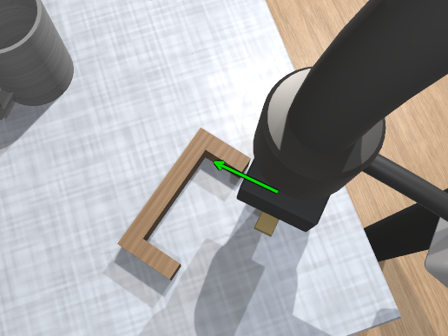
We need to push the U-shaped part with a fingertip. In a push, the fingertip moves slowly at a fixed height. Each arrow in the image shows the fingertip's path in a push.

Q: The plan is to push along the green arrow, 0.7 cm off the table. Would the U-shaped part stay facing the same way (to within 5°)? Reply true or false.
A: false
